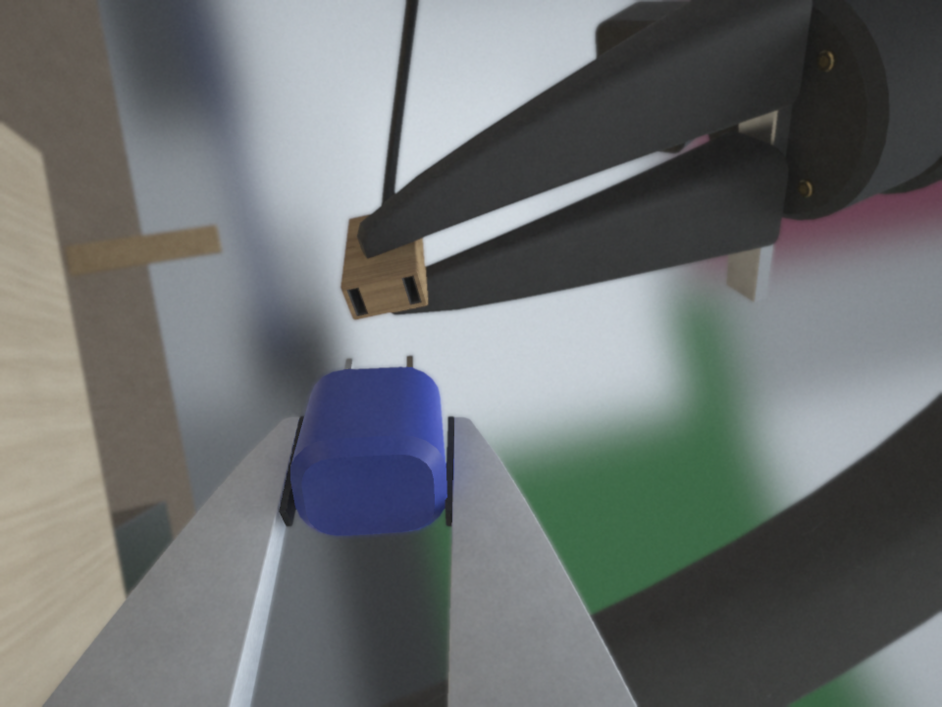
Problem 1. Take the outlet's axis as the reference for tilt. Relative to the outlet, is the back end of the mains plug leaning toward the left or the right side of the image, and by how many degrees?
Toward the left side, 2 degrees

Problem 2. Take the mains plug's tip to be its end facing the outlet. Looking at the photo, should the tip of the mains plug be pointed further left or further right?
It should be pointed further left.

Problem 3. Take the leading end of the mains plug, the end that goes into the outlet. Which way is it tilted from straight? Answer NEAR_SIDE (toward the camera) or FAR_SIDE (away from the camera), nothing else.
FAR_SIDE

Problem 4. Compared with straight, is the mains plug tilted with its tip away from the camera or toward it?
It's tilted with its tip away from the camera.

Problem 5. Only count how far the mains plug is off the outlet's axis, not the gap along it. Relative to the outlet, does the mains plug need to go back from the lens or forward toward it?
Forward toward the lens, 7.5 mm.

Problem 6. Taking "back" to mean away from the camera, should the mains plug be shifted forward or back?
forward

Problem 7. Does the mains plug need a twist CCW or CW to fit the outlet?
It needs an 11° twist CCW.

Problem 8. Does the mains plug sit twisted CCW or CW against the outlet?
It sits twisted 11° CW.

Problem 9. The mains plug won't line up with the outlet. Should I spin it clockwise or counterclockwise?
Spin it 11° counterclockwise.
